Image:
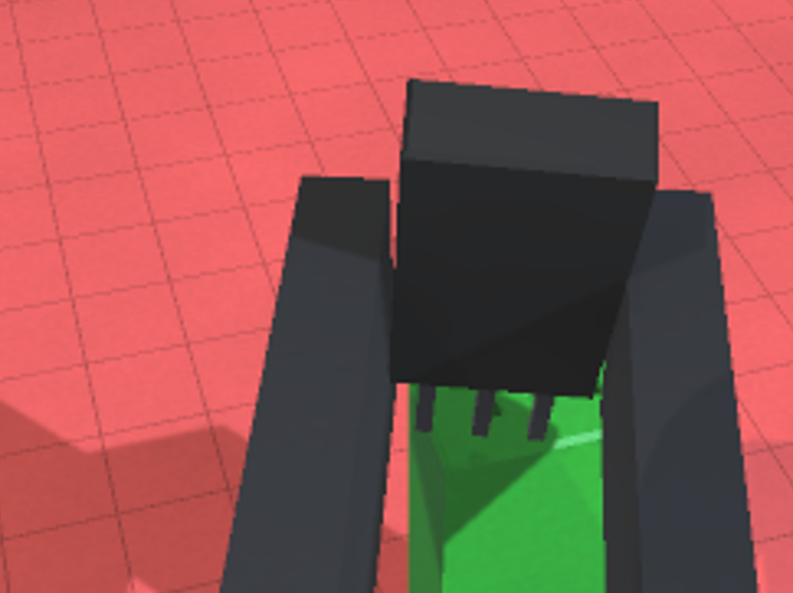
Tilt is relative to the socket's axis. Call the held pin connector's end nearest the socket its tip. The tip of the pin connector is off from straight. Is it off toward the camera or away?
away
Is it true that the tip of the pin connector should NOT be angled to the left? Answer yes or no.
yes
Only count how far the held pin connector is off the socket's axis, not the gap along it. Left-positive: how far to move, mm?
-3.7 mm
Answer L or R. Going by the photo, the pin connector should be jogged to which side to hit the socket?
R
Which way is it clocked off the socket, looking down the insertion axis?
Clockwise
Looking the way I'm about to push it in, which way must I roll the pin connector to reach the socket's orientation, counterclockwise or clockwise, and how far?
Counterclockwise, 20°.
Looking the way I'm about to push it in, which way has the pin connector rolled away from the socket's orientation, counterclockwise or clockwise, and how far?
Clockwise, 20°.
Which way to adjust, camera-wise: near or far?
Far.
